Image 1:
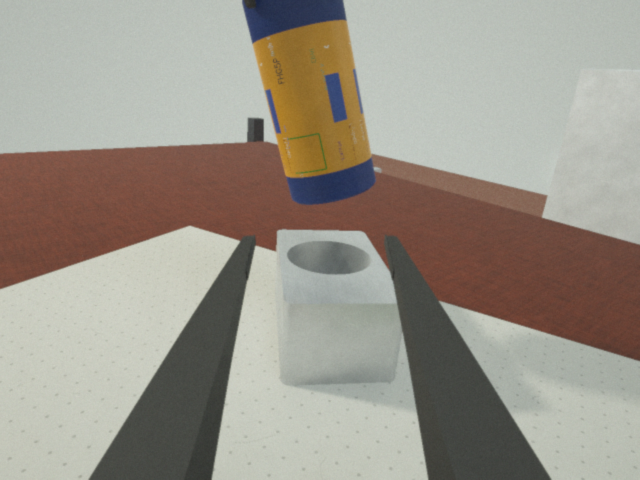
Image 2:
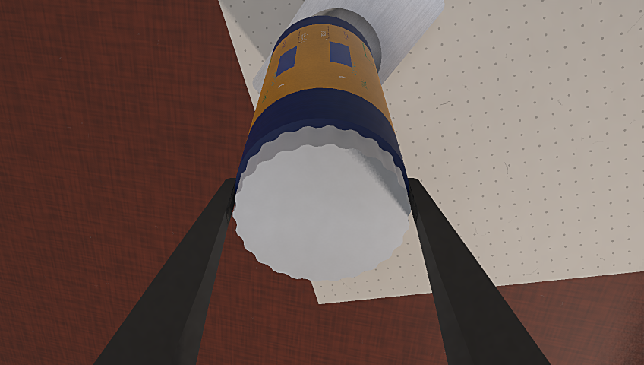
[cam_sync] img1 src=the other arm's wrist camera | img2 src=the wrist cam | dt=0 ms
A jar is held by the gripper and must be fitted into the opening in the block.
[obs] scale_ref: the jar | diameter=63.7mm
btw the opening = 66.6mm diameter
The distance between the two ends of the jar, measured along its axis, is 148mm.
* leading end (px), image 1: (334, 191)
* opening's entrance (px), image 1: (329, 256)
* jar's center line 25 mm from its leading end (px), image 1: (326, 158)
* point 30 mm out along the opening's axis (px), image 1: (332, 220)
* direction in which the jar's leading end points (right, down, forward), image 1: [0.22, 0.92, 0.34]
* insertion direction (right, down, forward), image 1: [-0.07, 0.93, 0.36]
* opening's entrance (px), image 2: (336, 57)
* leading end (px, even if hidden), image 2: (321, 67)
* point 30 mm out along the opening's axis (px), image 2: (328, 62)
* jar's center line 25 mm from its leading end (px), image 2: (321, 83)
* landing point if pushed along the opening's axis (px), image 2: (336, 57)
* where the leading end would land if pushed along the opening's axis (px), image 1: (328, 256)
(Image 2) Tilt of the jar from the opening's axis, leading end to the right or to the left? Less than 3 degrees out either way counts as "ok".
left
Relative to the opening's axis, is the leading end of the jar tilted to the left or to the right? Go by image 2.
left
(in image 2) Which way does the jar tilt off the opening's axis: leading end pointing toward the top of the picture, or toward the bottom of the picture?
up
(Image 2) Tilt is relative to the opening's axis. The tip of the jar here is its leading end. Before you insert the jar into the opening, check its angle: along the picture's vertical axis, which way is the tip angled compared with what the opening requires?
Up
